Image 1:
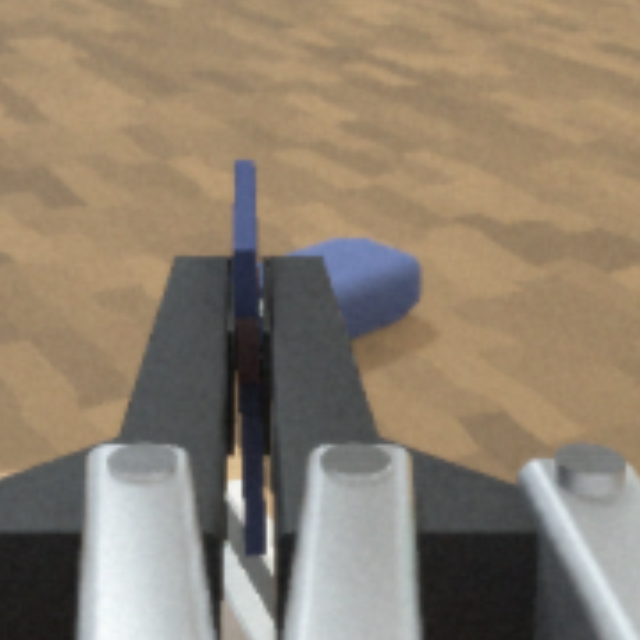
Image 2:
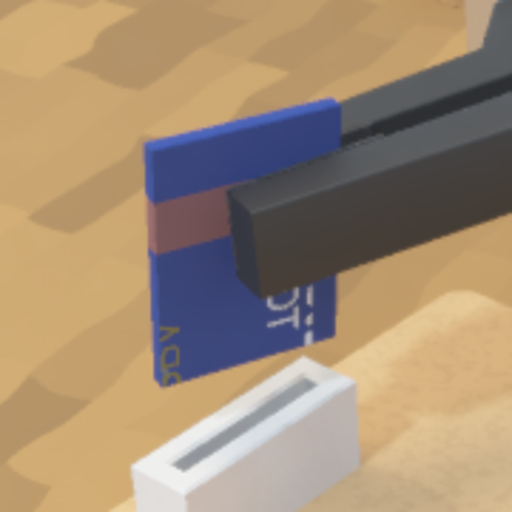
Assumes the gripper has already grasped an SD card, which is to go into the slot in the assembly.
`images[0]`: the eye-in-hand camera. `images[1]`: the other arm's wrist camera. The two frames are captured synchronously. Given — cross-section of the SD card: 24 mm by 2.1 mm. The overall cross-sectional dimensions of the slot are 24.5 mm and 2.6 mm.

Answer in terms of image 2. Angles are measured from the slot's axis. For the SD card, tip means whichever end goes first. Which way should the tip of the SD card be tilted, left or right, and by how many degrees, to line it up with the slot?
Right, 4 degrees
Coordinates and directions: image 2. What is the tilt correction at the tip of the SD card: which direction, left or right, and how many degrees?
Right, 4°
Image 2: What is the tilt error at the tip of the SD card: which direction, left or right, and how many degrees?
Left, 4°
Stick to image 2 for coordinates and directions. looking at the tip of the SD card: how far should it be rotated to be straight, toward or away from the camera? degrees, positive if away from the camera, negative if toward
-2°
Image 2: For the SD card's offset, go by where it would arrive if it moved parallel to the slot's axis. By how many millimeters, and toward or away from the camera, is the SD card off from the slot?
0.7 mm away from the camera.
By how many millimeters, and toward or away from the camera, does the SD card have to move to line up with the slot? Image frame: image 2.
0.7 mm toward the camera.
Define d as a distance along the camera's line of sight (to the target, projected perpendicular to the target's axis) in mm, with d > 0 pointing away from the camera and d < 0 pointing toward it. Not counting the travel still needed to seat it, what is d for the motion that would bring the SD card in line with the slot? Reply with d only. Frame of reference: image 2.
-0.7
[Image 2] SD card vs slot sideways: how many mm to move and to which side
0.7 mm, left
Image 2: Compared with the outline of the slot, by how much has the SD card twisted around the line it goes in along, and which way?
Clockwise, 18°.
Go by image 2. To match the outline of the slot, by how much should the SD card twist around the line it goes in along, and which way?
Anticlockwise, 18°.
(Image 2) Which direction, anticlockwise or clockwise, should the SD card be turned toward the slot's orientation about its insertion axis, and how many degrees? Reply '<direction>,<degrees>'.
anticlockwise,18
